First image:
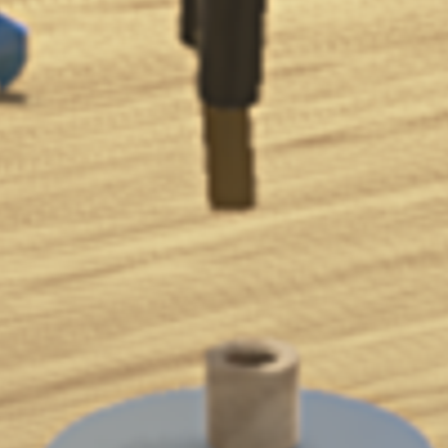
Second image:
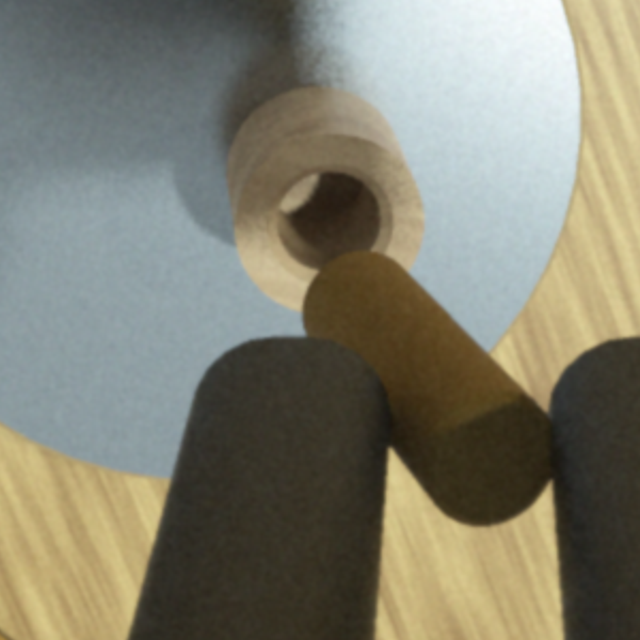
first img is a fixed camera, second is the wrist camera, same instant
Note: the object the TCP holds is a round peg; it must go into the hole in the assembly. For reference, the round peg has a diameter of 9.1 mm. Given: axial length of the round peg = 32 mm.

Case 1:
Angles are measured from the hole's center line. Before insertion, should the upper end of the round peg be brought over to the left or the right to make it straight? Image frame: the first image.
right
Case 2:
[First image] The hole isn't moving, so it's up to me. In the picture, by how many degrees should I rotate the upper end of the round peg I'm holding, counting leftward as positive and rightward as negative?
-4°
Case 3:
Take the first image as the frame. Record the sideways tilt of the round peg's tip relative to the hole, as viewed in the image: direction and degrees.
Right, 4°
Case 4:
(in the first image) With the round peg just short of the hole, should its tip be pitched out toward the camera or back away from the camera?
Back away from the camera
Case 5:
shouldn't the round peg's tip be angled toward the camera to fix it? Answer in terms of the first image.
no
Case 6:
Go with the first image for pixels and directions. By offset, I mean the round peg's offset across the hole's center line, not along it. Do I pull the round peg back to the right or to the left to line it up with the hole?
right
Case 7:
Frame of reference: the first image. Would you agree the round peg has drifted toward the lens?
Yes
